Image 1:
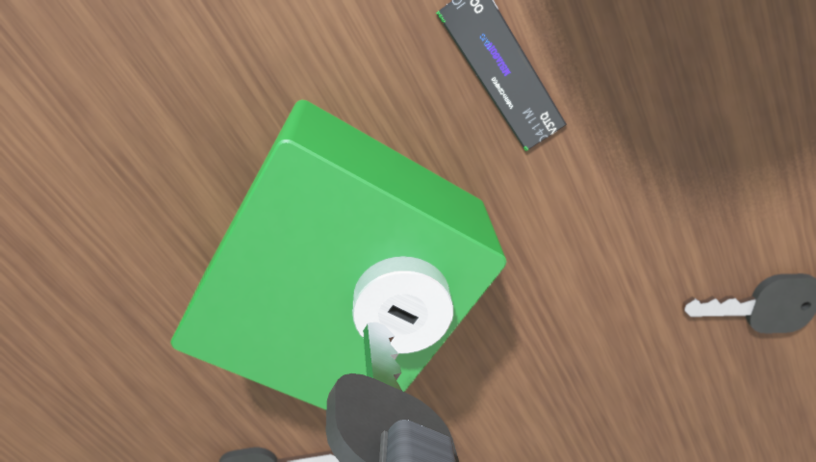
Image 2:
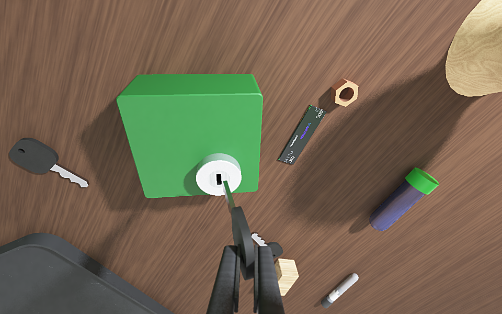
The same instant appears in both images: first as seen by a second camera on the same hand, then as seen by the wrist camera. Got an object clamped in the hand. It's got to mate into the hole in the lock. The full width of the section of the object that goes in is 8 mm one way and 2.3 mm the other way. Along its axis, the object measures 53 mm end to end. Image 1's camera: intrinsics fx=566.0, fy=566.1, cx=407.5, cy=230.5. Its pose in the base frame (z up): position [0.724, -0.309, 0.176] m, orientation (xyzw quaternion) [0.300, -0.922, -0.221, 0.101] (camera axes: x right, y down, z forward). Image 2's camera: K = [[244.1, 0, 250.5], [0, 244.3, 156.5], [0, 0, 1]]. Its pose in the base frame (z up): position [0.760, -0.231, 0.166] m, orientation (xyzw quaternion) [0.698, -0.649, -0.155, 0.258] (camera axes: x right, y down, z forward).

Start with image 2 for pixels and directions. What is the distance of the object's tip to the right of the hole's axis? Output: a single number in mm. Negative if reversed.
2.9
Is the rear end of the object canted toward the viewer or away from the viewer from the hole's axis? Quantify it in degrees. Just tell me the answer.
2° toward
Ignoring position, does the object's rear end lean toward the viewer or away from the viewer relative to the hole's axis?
toward
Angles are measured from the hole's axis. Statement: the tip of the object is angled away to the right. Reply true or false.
false
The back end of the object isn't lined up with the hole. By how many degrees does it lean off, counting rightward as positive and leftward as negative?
+9°
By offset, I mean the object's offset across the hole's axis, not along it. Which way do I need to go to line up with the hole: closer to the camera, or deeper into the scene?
Deeper into the scene.
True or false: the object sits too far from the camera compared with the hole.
False
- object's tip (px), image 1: (378, 327)
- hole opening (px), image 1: (403, 314)
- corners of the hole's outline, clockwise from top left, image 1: (392, 304), (419, 317), (413, 324), (386, 312)
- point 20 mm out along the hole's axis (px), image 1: (406, 362)
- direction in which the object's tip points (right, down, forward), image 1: [-0.12, -0.33, 0.94]
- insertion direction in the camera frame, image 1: [-0.05, -0.47, 0.88]
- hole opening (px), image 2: (219, 179)
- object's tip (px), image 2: (224, 183)
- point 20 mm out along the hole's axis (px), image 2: (219, 202)
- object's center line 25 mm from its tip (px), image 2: (234, 215)
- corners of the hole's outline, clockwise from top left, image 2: (216, 173), (221, 173), (221, 184), (216, 184)
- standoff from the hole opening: 15.7 mm
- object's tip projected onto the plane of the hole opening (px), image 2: (223, 166)
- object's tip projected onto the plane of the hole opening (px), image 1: (378, 291)
